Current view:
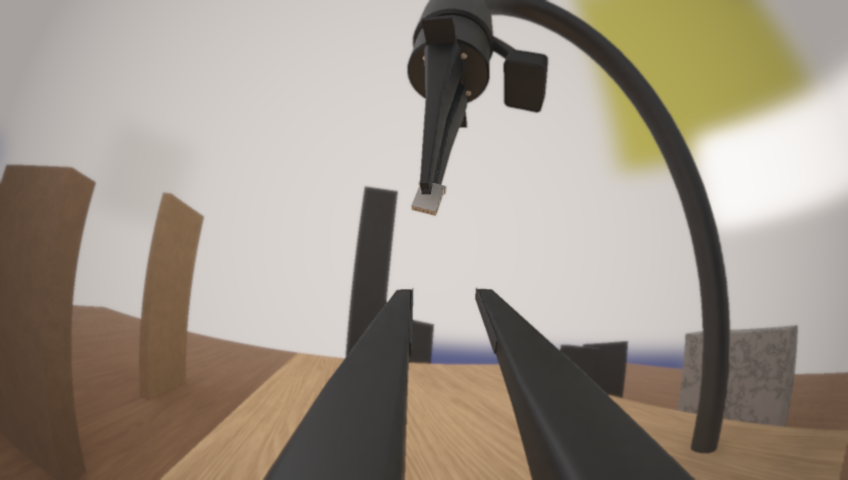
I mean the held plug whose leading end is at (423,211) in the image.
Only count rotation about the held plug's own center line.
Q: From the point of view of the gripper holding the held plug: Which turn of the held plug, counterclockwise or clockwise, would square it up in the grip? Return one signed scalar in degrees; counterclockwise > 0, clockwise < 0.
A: -9
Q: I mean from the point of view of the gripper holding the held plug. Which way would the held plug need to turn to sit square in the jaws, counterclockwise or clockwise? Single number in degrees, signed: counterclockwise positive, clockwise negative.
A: -9
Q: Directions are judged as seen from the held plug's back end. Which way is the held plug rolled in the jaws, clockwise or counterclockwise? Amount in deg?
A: counterclockwise, 9 degrees
